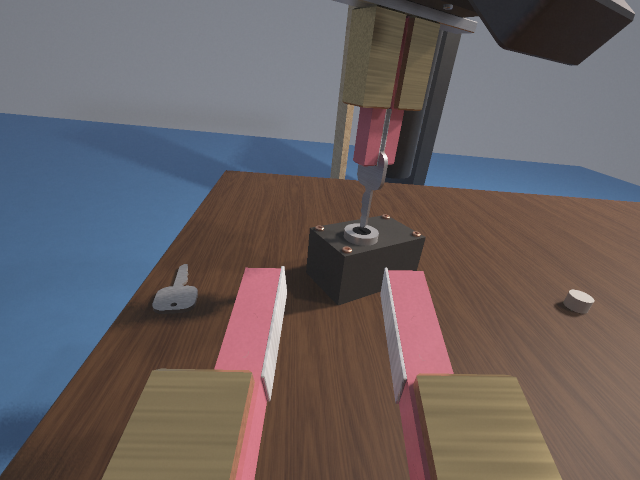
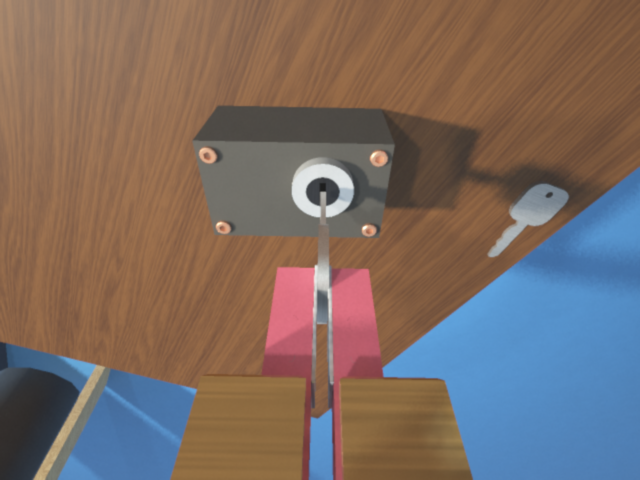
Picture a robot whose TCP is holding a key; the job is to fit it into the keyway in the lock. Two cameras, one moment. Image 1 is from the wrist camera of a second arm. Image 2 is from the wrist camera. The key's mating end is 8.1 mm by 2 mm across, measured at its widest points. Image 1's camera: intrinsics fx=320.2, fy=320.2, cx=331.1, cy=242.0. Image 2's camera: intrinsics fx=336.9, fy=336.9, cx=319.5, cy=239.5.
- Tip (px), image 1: (362, 226)
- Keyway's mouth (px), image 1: (361, 230)
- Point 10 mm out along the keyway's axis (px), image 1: (363, 218)
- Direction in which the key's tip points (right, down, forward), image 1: [-0.10, 0.88, 0.46]
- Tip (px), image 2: (323, 196)
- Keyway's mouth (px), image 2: (322, 192)
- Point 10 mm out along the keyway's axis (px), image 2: (322, 205)
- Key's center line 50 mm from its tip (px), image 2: (322, 290)
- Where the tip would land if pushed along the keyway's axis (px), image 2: (323, 192)
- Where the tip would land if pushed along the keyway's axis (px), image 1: (361, 230)
